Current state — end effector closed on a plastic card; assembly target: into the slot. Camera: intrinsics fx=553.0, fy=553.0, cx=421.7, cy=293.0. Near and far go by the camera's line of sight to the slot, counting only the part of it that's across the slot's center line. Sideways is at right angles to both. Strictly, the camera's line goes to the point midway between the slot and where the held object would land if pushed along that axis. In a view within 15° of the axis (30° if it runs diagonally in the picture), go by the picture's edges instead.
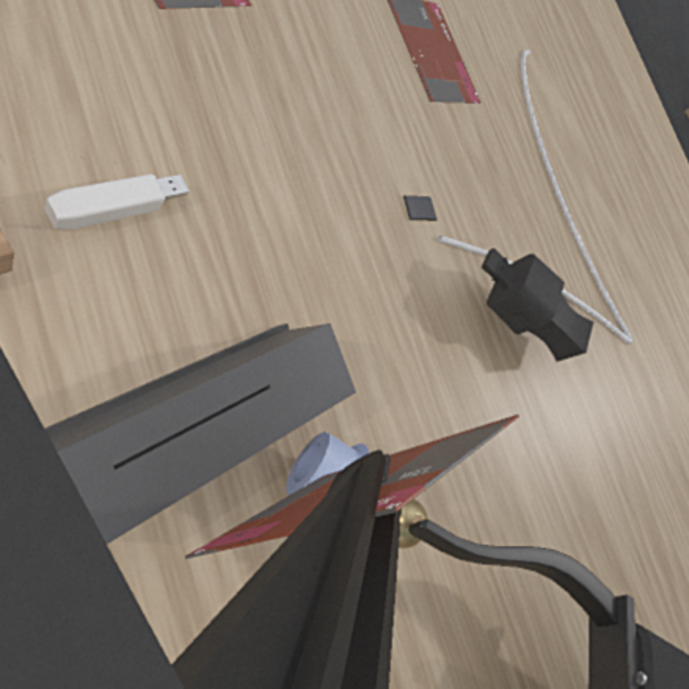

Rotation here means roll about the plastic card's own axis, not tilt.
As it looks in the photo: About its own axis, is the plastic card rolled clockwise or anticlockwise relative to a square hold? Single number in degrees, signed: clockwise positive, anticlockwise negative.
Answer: 8
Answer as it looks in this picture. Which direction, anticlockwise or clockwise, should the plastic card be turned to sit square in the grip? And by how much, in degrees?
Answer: Anticlockwise, 8 deg
